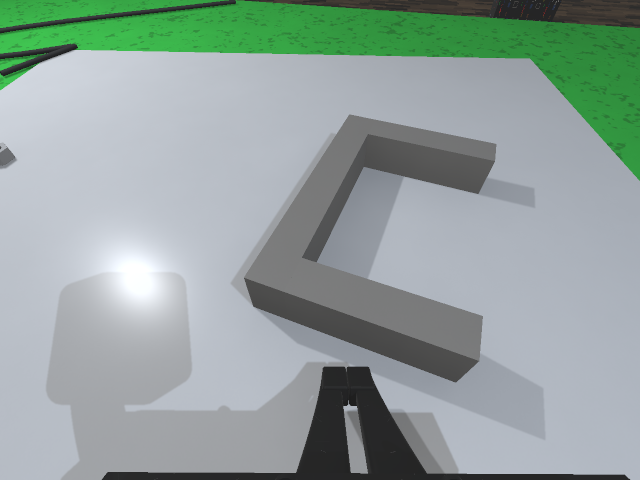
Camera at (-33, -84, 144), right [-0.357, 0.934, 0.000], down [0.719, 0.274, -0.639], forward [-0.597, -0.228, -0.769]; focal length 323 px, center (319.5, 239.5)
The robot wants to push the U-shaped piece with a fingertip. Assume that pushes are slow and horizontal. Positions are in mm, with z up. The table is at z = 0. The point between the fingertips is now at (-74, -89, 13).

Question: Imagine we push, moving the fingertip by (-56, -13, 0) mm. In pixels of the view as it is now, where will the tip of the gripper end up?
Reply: (355, 257)

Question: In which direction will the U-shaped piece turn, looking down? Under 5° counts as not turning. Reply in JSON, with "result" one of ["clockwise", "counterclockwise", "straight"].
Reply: {"result": "straight"}
